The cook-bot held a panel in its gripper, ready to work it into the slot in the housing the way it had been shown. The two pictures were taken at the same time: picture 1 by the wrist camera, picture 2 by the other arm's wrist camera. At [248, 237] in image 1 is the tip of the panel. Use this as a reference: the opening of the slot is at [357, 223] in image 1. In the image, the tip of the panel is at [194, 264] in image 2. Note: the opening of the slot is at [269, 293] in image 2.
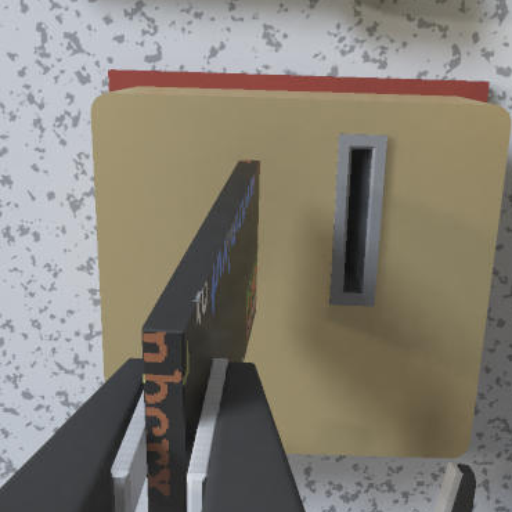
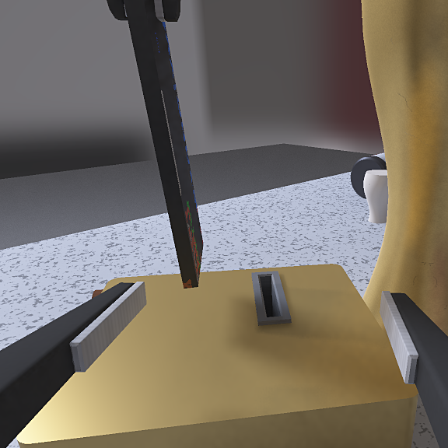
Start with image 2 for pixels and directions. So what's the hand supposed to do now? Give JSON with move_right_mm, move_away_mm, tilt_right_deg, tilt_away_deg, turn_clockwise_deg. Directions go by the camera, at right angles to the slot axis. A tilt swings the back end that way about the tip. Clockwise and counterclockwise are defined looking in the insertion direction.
{"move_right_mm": 23.8, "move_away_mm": 0.7, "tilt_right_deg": 3, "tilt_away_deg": 3, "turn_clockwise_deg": 0}
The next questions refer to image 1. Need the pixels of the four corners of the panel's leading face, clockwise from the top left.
[239, 159], [260, 160], [256, 310], [237, 309]
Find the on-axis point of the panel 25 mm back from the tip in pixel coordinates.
[234, 276]
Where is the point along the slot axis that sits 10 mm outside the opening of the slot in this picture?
[362, 233]
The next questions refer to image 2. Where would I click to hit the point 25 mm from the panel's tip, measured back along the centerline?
[180, 188]
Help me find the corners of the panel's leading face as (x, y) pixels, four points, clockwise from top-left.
[191, 245], [203, 244], [198, 287], [183, 289]
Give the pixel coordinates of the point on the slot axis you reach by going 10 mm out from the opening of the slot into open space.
[268, 266]
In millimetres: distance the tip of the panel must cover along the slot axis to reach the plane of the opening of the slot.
12.9 mm
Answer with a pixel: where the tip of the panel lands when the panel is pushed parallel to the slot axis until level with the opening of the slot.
[198, 299]
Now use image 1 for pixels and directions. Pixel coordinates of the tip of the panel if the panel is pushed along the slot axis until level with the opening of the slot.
[250, 225]
